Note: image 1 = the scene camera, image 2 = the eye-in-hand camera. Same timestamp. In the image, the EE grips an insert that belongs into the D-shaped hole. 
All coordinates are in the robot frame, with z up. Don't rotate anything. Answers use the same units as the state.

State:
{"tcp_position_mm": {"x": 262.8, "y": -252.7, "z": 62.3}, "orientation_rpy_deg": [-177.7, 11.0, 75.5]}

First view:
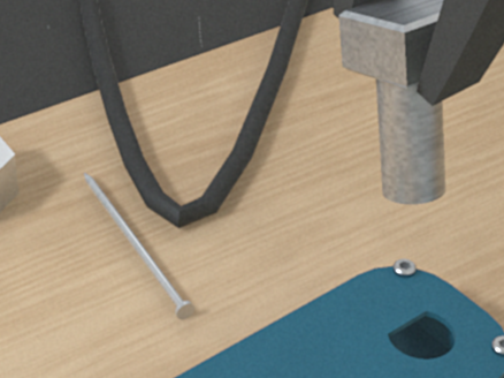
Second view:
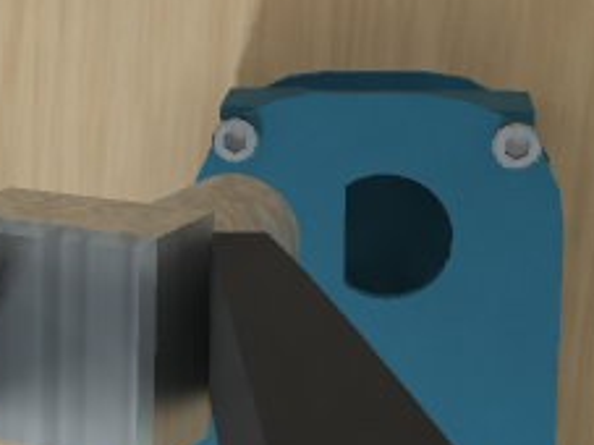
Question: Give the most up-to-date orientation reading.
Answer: [-177.7, 11.0, 75.5]
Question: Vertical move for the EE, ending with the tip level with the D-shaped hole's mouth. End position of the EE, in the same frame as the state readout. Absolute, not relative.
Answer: {"x": 262.8, "y": -252.7, "z": 34.2}
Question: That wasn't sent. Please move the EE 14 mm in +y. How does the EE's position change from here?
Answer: {"x": 0.0, "y": 14.0, "z": 0.0}
